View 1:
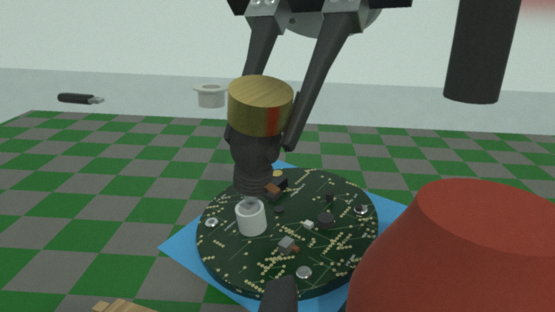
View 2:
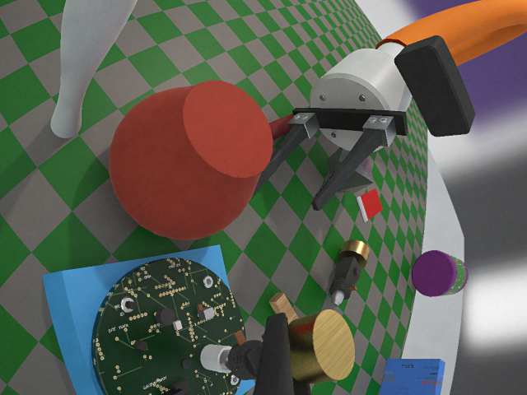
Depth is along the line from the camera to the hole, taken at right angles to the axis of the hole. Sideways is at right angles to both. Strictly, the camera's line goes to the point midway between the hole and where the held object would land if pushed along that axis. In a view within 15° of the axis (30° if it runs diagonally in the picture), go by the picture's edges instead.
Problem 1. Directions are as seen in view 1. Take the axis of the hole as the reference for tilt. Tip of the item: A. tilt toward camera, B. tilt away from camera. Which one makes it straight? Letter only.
A

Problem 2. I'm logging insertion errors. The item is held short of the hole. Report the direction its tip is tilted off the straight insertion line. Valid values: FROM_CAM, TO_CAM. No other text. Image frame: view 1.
FROM_CAM

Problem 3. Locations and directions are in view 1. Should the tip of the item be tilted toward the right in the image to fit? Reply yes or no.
yes

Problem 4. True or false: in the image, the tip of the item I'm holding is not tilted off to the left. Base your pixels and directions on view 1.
False

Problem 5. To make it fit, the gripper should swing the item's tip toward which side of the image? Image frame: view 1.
Right

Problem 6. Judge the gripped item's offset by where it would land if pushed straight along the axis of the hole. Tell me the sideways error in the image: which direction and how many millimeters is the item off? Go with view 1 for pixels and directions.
Right, 1.2 mm

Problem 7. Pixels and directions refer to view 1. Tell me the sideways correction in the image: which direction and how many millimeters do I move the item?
Left, 1.2 mm

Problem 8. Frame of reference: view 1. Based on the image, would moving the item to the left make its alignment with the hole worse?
No

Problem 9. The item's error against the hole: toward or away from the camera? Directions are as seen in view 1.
Away

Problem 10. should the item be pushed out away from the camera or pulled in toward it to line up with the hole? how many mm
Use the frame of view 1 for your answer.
pulled in toward the camera, 1.8 mm
